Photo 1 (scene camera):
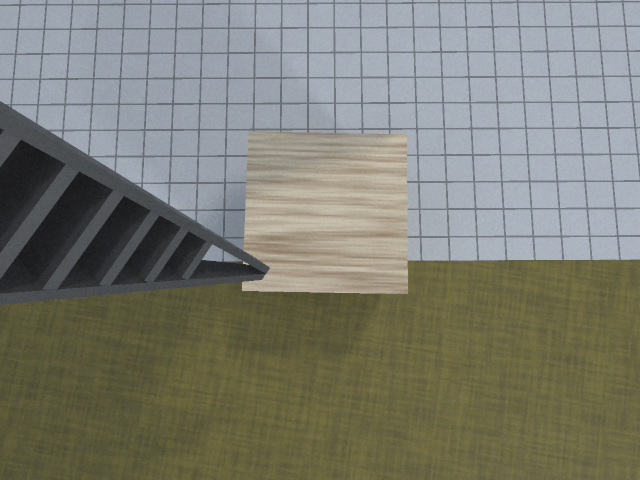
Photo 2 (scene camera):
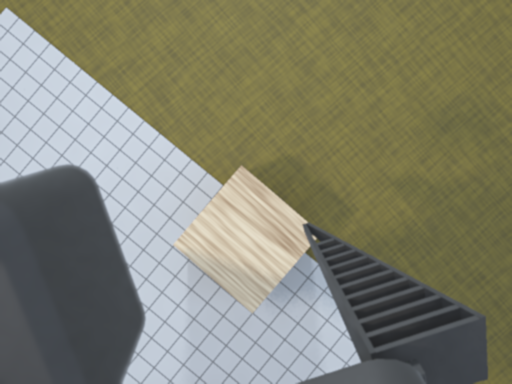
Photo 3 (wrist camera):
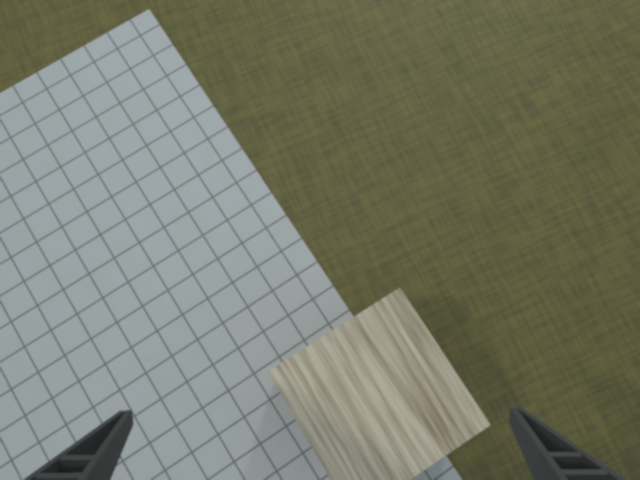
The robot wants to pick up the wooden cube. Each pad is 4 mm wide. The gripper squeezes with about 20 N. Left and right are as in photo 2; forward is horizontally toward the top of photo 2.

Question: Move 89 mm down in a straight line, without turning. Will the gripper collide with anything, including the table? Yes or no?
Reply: Yes
